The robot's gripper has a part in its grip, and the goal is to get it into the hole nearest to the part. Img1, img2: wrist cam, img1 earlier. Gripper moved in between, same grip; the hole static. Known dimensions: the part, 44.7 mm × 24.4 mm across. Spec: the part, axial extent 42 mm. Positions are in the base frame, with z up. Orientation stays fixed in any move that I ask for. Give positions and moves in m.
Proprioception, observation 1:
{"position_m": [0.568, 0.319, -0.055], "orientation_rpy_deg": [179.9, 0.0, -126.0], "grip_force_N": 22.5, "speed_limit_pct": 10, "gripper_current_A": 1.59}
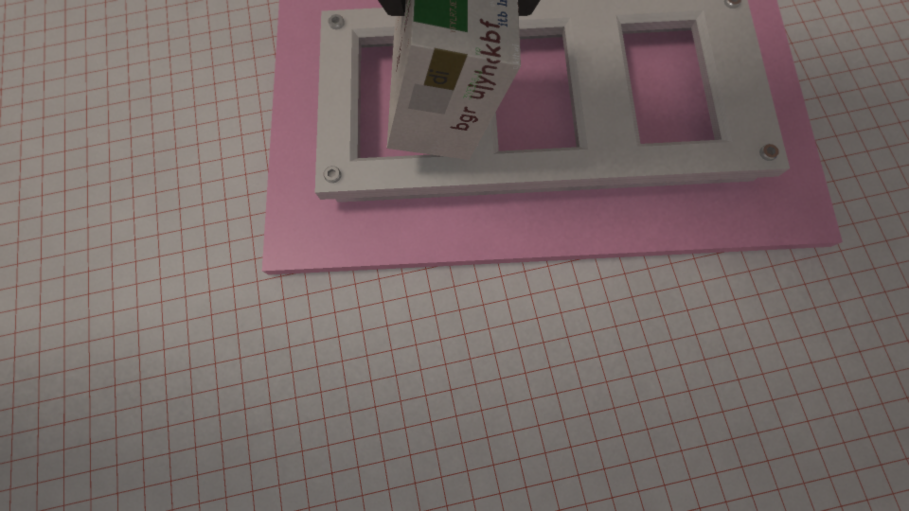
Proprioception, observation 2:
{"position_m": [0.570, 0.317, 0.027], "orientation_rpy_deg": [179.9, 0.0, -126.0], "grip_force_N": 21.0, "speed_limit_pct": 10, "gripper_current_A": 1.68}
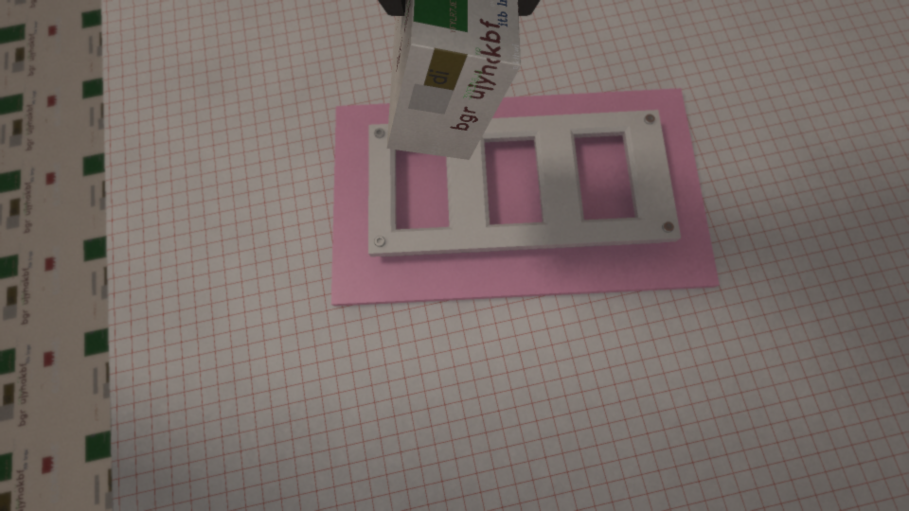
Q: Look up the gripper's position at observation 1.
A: [0.568, 0.319, -0.055]
